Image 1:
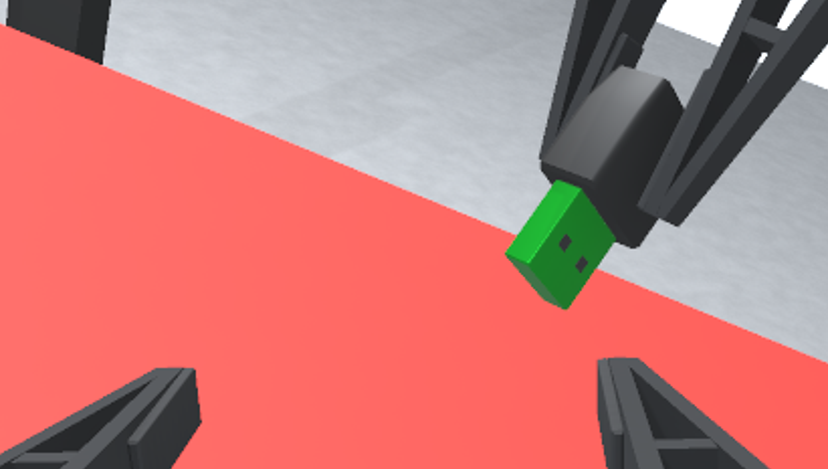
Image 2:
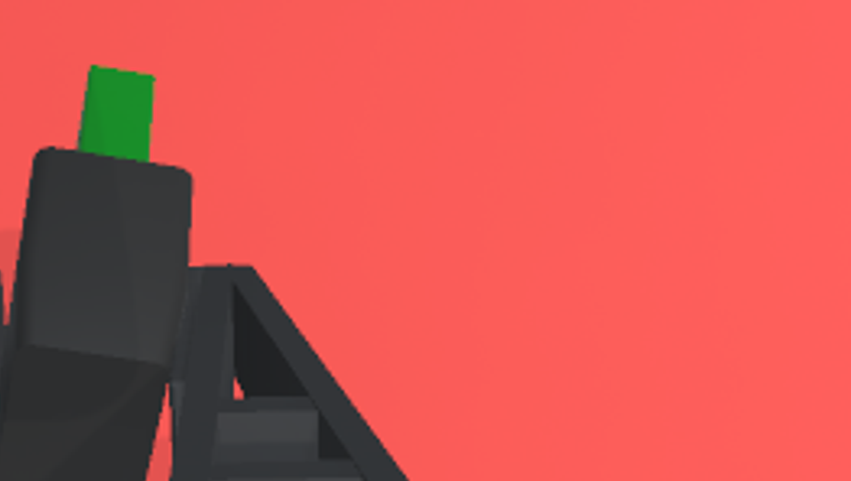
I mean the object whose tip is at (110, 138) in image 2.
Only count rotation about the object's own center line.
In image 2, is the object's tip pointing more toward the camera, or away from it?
away
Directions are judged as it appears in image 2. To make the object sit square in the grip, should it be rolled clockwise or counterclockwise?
counterclockwise
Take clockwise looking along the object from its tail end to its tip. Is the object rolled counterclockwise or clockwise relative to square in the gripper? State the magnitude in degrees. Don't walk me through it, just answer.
clockwise, 13°
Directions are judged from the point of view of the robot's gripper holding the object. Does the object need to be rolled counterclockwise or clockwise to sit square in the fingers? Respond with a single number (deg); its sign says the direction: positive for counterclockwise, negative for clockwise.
13
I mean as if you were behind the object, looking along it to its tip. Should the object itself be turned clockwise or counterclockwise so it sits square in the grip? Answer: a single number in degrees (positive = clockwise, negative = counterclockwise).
-13
